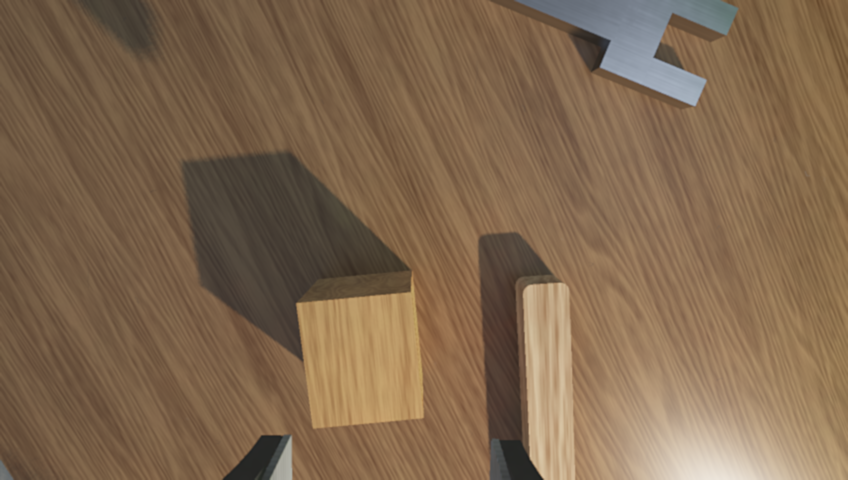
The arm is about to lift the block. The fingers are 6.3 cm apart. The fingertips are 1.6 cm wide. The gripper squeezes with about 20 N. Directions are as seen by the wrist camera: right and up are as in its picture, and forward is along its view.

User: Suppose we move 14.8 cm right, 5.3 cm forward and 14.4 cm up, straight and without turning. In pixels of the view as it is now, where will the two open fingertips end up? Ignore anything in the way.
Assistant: (674, 62) and (820, 67)

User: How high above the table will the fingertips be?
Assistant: 4.0 cm

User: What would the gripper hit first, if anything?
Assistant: Nothing
